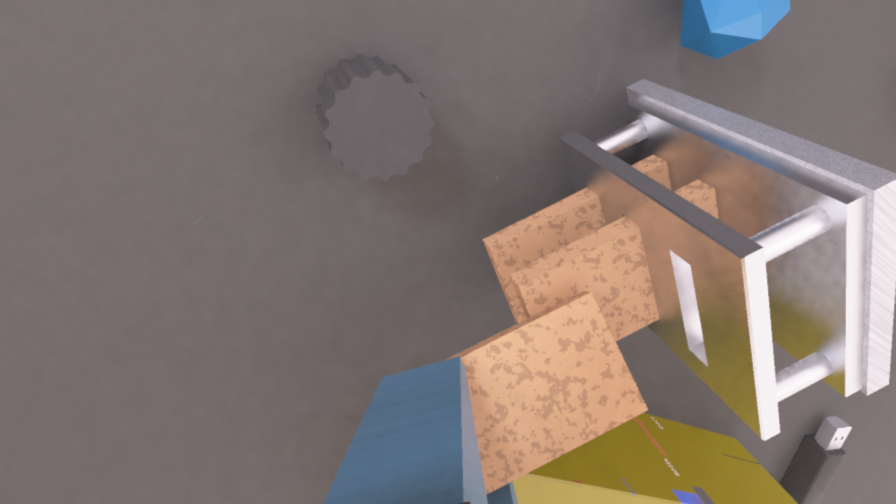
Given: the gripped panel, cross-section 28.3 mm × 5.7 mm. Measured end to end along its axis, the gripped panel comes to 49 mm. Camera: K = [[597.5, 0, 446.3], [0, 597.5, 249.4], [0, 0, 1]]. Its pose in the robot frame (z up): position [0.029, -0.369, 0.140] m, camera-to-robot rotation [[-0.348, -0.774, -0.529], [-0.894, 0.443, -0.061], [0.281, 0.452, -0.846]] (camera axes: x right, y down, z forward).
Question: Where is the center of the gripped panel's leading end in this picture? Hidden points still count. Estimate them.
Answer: (615, 348)
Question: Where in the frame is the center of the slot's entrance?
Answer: (689, 310)
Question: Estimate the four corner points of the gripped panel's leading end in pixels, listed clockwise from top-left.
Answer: (583, 290), (591, 291), (648, 409), (637, 403)
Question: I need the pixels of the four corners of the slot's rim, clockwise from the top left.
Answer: (669, 249), (690, 265), (707, 367), (688, 349)
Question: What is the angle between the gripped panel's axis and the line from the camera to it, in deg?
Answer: 76 degrees
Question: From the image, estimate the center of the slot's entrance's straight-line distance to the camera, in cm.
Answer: 13.6 cm
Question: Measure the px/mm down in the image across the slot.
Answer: 5.0
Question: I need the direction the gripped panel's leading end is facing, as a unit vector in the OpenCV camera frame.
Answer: [0.90, -0.44, 0.08]
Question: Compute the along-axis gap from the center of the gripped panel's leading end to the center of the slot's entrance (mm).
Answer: 16 mm
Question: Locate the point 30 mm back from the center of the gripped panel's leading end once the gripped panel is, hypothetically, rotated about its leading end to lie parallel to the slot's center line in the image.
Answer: (493, 411)
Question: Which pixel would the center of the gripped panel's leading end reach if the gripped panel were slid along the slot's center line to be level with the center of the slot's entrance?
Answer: (679, 315)
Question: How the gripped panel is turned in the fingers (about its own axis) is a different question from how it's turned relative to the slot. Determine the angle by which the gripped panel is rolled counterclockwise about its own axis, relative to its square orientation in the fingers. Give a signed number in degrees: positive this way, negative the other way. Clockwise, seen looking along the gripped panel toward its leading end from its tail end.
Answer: 31
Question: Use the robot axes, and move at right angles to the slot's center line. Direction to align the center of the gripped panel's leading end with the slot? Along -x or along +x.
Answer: +x
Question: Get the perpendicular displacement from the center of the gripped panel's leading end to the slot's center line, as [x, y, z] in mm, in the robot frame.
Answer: [5.1, 0.0, 4.6]
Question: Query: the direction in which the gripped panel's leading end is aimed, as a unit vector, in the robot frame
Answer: [-0.01, -1.00, -0.01]
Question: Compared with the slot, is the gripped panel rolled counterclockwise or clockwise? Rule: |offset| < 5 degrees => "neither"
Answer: counterclockwise
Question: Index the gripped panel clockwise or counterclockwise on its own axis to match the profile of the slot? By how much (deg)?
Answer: clockwise, 31 degrees
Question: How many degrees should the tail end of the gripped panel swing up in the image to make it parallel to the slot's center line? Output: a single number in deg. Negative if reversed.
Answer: 0
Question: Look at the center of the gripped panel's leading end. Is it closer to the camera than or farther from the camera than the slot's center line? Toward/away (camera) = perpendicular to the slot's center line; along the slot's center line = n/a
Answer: farther
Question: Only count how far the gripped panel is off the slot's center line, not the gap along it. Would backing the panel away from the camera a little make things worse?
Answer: Yes
